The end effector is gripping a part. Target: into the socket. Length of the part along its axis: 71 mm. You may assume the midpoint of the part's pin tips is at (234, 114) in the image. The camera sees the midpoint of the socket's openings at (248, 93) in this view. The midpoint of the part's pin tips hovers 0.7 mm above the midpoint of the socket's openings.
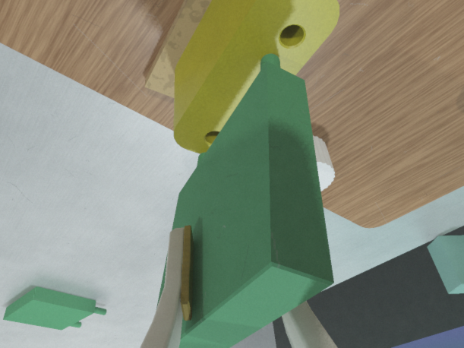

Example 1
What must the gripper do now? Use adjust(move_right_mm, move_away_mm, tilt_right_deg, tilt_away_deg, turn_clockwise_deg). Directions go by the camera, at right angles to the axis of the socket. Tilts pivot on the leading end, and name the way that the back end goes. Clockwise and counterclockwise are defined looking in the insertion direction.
adjust(5.5, -7.2, 7, 6, 3)
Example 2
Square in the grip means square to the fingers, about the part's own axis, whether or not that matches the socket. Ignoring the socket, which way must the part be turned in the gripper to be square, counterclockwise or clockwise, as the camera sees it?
It must be turned counterclockwise in the gripper.
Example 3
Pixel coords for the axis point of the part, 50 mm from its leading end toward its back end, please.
(224, 245)
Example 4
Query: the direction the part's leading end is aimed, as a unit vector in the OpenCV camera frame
[0.07, -0.72, 0.70]
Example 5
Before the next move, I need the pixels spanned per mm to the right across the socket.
3.2
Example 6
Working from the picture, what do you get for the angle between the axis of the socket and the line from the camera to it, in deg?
40 degrees
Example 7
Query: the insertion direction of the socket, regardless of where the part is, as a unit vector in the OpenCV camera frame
[-0.07, -0.77, 0.64]
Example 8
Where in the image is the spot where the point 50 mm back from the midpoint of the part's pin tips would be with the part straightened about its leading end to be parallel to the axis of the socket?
(252, 253)
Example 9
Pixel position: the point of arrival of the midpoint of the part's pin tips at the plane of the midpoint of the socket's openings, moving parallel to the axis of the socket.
(234, 113)
